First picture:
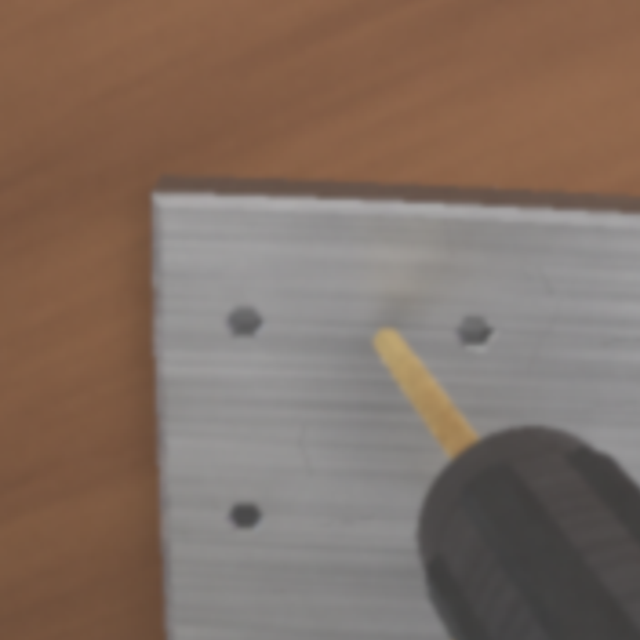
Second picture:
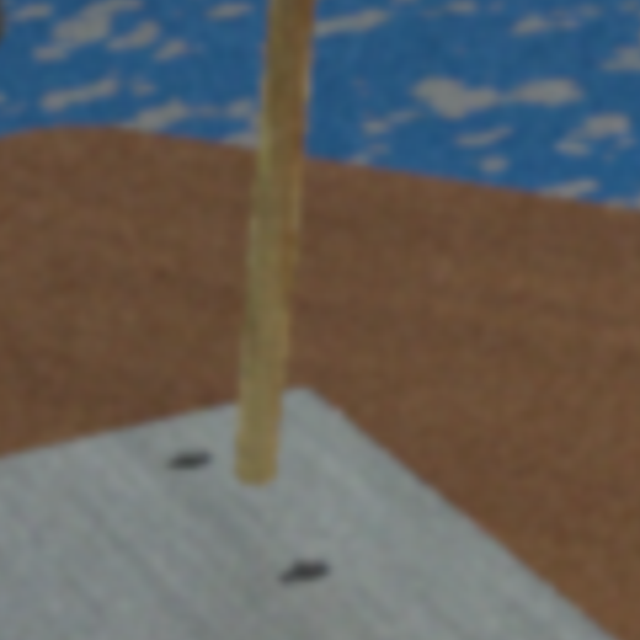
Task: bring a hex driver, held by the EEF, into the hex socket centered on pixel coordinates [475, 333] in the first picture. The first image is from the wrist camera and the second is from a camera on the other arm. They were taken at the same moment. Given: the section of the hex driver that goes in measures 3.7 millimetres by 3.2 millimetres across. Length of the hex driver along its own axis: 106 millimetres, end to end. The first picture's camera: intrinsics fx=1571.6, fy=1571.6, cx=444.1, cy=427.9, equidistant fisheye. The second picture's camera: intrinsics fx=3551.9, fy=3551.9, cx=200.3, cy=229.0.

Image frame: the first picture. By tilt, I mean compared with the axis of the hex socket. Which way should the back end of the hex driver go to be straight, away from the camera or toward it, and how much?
Away from the camera, 5 degrees.
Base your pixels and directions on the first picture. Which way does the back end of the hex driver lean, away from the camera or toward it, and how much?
Toward the camera, 5 degrees.
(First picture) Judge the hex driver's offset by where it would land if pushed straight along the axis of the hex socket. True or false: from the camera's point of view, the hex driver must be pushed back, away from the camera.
True
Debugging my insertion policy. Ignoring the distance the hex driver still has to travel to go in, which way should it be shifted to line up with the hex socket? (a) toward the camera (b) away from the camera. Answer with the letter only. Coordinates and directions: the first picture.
b
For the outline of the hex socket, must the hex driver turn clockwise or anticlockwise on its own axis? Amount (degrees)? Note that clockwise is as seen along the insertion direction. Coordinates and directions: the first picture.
Unclear from this view: somewhere between 18 degrees clockwise and 11 degrees anticlockwise. A closer look or another angle would help.
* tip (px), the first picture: (386, 340)
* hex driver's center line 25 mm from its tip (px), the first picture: (439, 413)
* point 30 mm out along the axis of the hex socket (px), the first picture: (483, 445)
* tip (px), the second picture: (254, 477)
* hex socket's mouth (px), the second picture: (303, 570)
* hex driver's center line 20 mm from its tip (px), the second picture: (271, 268)
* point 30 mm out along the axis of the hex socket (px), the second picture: (261, 216)
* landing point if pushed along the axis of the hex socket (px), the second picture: (260, 524)
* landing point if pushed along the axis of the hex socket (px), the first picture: (387, 326)
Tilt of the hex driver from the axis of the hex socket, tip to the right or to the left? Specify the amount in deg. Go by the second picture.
10 degrees left
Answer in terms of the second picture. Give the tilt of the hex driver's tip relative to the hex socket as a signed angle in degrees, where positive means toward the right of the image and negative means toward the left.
-10°
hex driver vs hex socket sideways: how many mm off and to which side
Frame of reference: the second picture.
3 mm, left
